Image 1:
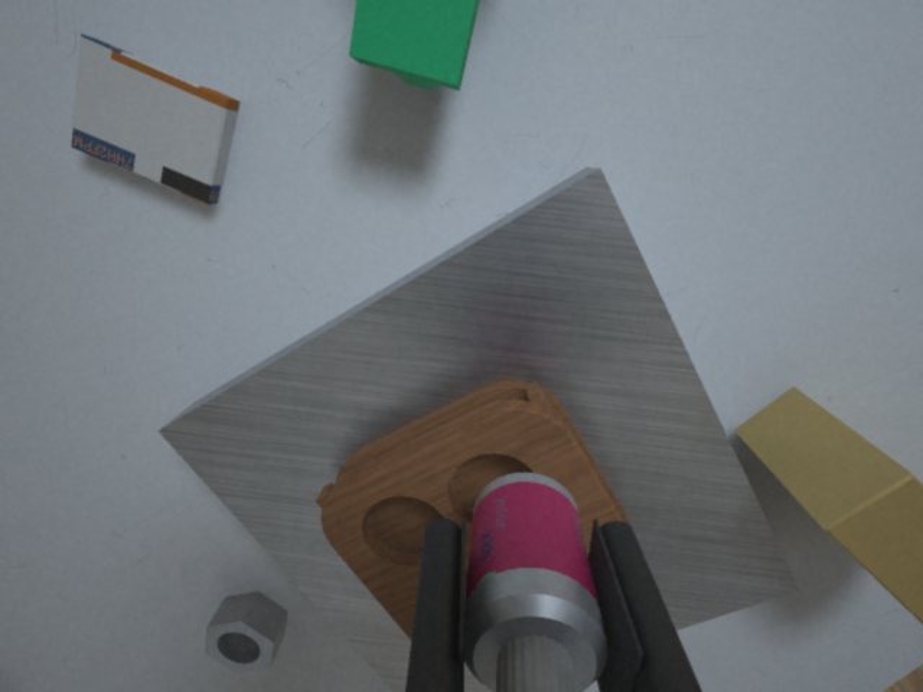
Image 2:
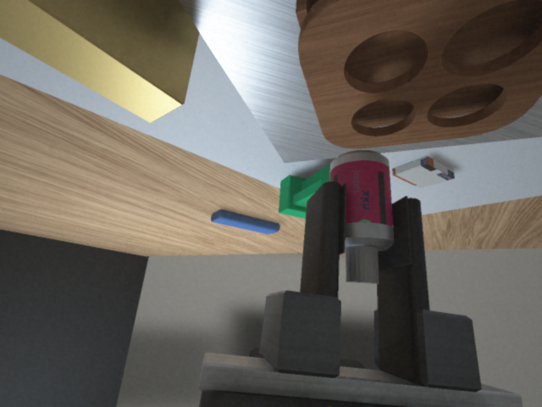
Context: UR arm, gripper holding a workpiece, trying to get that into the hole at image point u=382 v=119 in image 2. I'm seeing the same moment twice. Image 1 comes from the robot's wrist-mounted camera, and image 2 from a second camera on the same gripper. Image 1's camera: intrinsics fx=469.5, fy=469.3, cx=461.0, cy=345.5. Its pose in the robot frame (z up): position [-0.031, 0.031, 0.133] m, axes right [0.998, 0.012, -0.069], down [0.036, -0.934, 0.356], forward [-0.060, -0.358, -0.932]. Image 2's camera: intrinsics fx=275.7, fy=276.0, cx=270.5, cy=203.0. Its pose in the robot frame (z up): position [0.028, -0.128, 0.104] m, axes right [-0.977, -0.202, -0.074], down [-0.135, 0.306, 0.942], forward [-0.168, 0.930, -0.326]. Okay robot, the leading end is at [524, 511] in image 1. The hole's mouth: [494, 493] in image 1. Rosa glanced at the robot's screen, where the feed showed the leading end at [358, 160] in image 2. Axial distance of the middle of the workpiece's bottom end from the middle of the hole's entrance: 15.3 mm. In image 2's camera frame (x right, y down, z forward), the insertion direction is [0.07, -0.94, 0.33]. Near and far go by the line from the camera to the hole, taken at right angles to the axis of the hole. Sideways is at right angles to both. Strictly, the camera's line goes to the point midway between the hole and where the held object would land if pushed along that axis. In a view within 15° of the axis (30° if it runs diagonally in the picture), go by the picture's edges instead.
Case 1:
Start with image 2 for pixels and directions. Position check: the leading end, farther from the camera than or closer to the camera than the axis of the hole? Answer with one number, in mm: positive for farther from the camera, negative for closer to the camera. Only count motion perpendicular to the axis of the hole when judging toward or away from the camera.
3

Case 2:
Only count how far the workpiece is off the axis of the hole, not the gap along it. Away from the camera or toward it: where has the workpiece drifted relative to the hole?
Away from it

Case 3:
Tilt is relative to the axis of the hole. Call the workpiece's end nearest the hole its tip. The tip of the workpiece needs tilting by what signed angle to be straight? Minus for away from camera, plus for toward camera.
-2°

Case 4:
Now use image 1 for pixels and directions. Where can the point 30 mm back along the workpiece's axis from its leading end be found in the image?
[532, 635]

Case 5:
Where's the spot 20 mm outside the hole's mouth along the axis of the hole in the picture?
[493, 553]

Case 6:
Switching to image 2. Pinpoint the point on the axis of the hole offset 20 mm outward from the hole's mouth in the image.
[385, 165]

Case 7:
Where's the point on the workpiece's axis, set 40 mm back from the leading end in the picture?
[361, 263]

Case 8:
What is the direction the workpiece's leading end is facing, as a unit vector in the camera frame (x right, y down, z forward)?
[0.06, -0.96, 0.29]

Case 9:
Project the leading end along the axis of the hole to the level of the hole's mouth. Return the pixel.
[357, 127]

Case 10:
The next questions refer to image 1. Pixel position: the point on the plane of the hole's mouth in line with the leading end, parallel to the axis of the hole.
[521, 468]
